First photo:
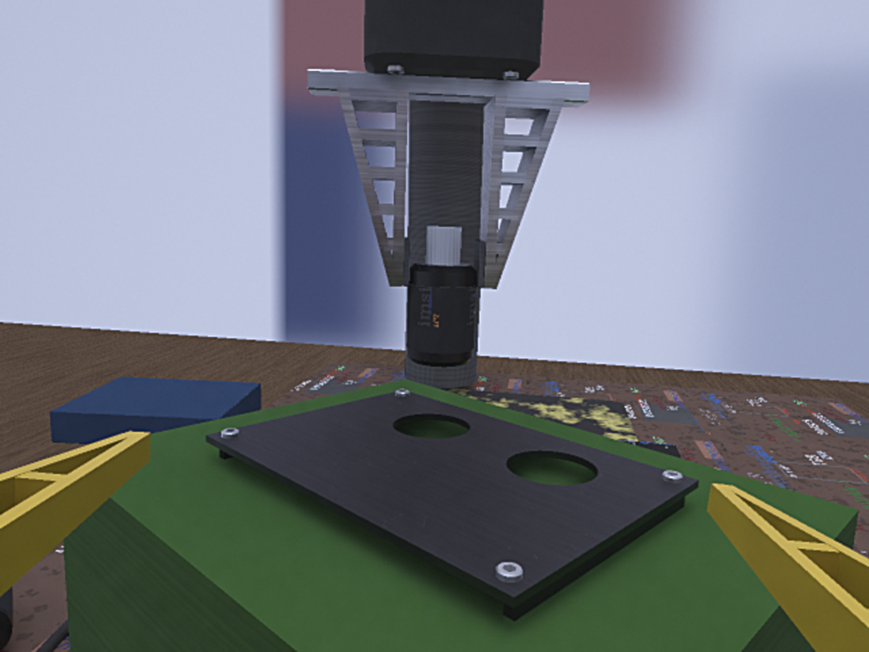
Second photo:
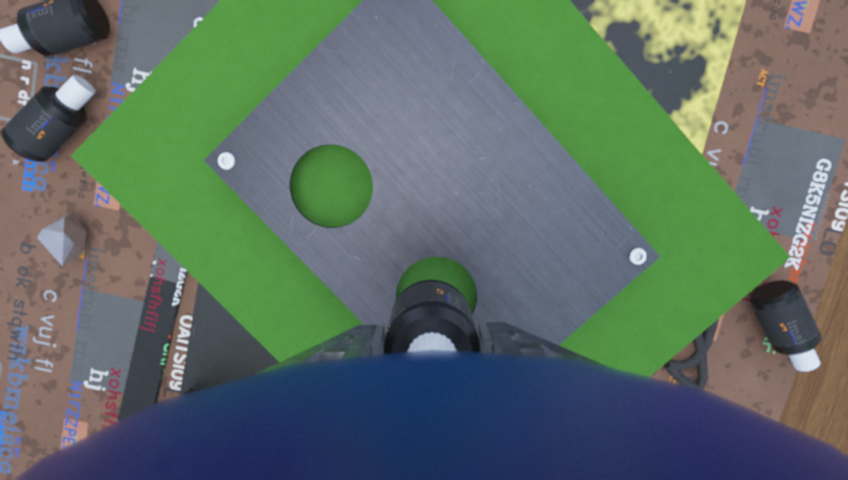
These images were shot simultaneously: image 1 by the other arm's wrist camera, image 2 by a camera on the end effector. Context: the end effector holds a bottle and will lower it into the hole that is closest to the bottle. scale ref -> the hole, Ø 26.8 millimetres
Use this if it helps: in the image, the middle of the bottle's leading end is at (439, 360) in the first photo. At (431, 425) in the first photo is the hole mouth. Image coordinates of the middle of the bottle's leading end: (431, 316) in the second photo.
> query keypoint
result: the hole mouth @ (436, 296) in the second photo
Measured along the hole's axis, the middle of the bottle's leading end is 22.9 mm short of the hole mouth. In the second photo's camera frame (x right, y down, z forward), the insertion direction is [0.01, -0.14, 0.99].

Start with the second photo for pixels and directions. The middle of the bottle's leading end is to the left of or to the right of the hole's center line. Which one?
Left
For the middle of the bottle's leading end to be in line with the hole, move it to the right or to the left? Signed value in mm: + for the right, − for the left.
1.9
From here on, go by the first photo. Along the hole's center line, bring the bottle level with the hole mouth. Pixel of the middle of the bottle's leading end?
(436, 425)
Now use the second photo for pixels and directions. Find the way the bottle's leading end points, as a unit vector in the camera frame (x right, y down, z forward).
[0.01, -0.14, 0.99]
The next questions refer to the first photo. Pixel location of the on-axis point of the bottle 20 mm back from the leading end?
(441, 302)
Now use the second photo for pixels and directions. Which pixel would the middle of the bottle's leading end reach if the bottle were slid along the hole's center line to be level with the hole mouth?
(430, 297)
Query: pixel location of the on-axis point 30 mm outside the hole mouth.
(438, 323)
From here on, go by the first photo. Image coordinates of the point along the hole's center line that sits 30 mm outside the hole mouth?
(434, 340)
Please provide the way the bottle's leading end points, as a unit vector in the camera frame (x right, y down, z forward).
[-0.03, 0.98, 0.17]
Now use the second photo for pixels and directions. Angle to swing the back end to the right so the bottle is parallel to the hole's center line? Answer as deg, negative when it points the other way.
0
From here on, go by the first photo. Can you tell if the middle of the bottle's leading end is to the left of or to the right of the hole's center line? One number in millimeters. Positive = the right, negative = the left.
1.9
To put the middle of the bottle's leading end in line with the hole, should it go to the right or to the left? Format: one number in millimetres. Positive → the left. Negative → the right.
1.9
